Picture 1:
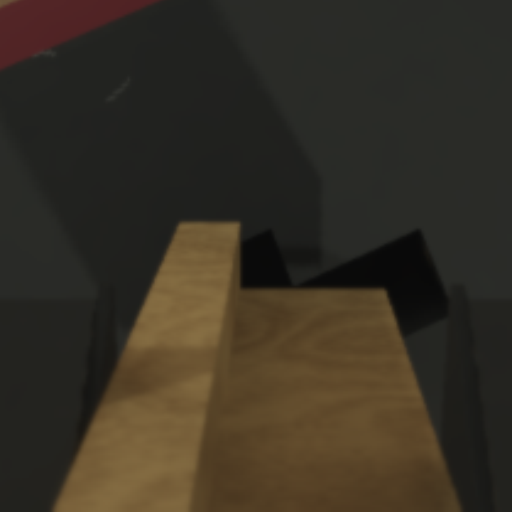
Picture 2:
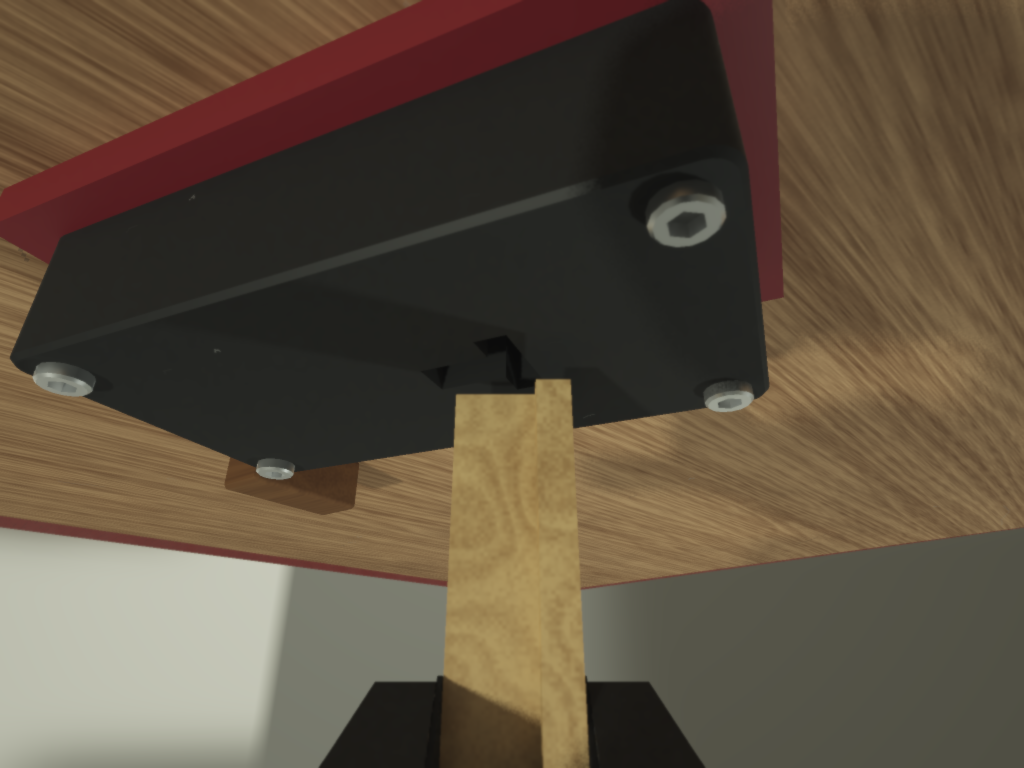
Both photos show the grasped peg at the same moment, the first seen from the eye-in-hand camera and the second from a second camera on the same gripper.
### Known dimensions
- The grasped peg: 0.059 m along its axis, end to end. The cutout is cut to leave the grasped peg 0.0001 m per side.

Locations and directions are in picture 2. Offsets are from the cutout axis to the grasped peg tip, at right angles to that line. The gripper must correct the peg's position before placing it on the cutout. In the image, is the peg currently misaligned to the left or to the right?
To the right
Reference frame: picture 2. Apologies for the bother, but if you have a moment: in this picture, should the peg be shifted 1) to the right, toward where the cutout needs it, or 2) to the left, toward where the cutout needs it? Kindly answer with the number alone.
2
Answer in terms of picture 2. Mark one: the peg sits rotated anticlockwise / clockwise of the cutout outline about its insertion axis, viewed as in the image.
clockwise
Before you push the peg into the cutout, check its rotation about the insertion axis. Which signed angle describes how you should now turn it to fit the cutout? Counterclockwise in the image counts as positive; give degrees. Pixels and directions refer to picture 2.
+23°
